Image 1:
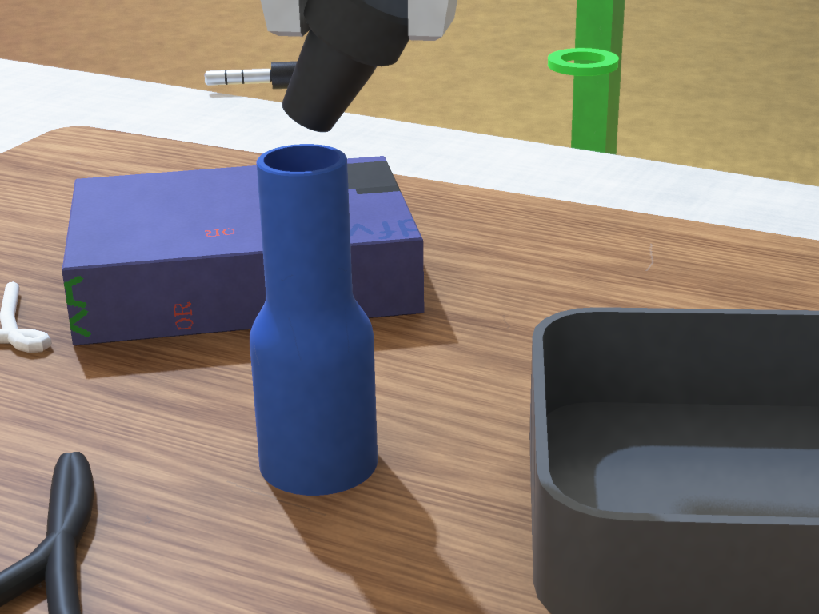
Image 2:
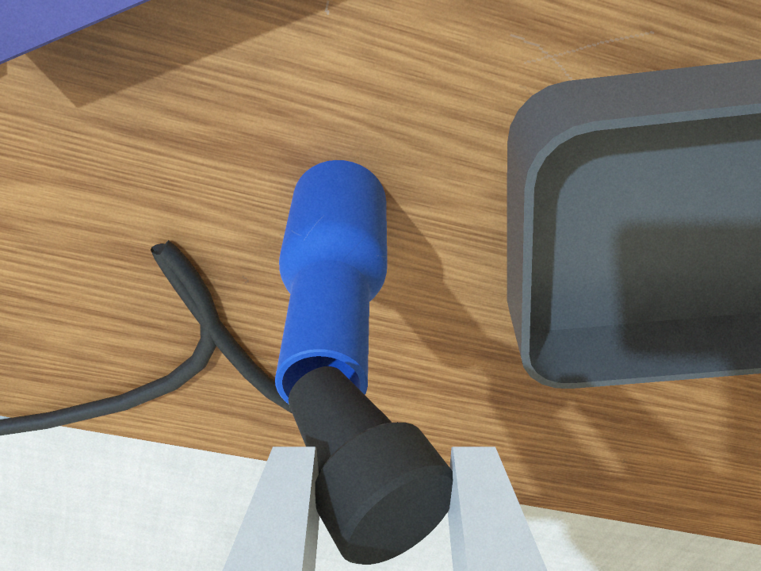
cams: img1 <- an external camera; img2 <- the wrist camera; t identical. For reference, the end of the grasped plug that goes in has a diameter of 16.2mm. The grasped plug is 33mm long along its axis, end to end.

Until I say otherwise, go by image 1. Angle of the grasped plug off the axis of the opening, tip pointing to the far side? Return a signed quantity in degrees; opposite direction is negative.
11

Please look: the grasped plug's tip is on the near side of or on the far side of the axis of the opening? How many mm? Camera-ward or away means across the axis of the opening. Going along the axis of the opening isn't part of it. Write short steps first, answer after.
Image 1: tip at x=307, y=115, opening at x=301, y=158
Image 2: tip at x=316, y=390, opening at x=321, y=385
Let g be the gap along the axis, d the offset away from image 1's camera, and s the offset to the right in image 1
s ≈ 1.7 mm
In image 1 it looks 9.4 mm out along the axis: 0.94 g + 0.34 d = 9.4
In image 2 it looks 1.2 mm out along the axis: 0.71 g - 0.65 d - 0.27 s = 1.2
Solving: g = 7.8 mm, d = 6.0 mm
So: 6.0 mm to the far side

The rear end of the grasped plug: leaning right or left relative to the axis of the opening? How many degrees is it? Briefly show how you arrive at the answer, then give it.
Tip at x=307, y=115
20 mm back along its center line: x=347, y=39
If it were straight, that would be at x=302, y=25
The difference has a component of 44.4 px right
At about 4.69 px/mm, that's 44.4 / 4.69 = 9.5 mm
Its rear end leans asin(9.5 / 20) = 28° that way, so its tip points left
So: 28° right
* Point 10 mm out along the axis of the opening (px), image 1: x=299, y=114
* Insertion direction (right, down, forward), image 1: [0.02, 0.90, 0.45]
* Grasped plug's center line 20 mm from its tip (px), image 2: x=365, y=464
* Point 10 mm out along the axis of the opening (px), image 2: x=317, y=420
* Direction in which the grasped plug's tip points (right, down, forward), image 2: [-0.50, -0.54, 0.68]
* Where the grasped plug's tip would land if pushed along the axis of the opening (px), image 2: x=319, y=363
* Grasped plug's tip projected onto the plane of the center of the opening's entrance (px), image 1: x=308, y=148
